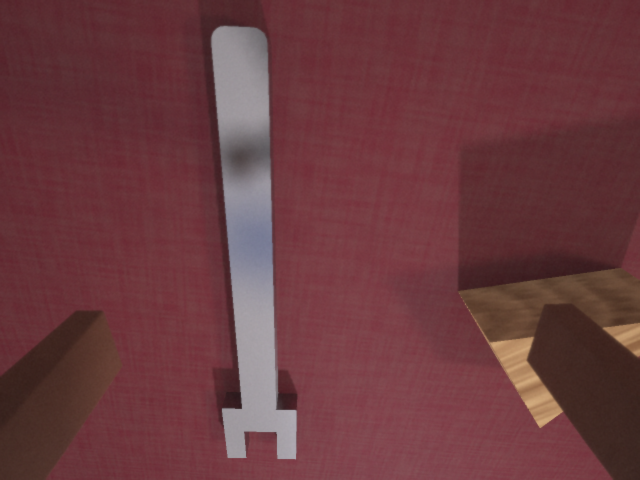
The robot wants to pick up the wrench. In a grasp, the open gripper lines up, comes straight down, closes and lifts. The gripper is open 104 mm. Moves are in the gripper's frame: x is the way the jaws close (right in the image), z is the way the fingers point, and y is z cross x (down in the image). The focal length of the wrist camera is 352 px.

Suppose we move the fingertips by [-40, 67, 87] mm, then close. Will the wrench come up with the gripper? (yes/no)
yes

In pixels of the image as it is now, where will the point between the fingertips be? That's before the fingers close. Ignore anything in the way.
[250, 324]

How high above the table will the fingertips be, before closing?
9 mm

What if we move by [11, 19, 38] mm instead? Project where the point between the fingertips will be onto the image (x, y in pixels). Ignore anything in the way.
[352, 305]

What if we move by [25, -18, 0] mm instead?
[435, 273]
